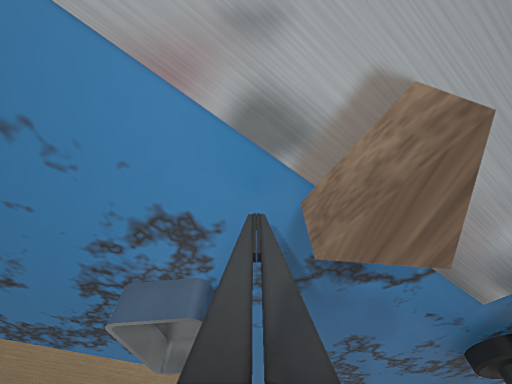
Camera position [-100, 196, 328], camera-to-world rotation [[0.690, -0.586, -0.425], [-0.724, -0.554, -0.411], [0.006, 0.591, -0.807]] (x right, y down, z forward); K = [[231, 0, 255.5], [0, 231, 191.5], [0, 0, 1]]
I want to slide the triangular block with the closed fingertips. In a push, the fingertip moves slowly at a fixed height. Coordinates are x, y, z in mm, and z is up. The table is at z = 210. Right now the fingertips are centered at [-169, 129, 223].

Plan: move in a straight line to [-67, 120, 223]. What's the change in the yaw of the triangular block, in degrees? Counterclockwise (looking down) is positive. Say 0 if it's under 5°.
-13
